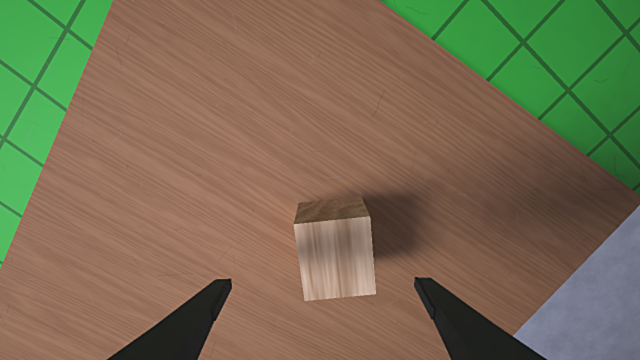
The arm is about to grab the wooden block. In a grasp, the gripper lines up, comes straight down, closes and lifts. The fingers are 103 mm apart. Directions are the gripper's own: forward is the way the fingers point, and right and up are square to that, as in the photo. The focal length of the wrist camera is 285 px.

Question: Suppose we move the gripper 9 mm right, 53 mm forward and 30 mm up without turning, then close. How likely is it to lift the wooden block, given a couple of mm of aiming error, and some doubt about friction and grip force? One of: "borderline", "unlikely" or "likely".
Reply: borderline

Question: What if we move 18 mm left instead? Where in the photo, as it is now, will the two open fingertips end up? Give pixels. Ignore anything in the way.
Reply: (200, 283) and (381, 281)

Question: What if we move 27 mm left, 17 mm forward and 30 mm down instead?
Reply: (203, 308) and (361, 307)

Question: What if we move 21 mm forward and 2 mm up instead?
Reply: (241, 261) and (403, 259)

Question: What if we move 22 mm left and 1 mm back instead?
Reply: (193, 283) and (375, 282)

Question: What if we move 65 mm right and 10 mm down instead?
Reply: (347, 297) and (527, 296)

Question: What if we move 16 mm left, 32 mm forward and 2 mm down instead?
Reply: (222, 257) and (374, 256)

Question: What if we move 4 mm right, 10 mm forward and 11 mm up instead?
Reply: (242, 257) and (417, 256)
